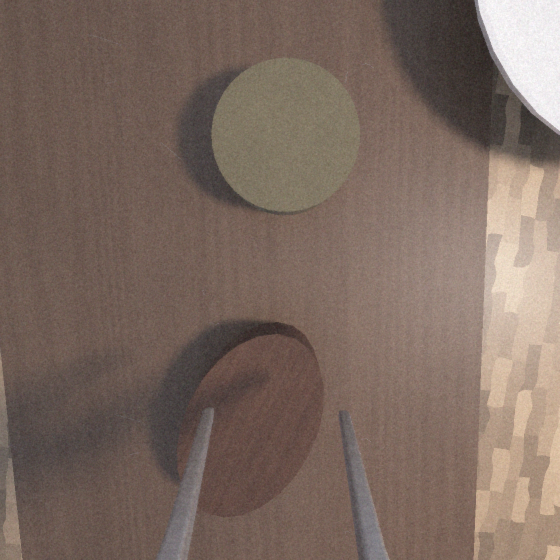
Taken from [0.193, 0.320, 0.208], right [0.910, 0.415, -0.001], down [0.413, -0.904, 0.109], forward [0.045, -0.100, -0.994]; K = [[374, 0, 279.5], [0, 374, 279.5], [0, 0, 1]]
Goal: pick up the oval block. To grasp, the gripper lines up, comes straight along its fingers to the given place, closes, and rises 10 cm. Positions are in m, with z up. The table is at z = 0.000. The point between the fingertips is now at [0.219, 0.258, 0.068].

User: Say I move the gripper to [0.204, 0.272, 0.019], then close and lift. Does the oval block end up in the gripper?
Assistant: No

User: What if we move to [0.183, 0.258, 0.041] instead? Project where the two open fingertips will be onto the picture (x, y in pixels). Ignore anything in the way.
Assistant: [152, 352] and [258, 355]

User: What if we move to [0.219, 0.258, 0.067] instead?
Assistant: [214, 409] and [338, 411]
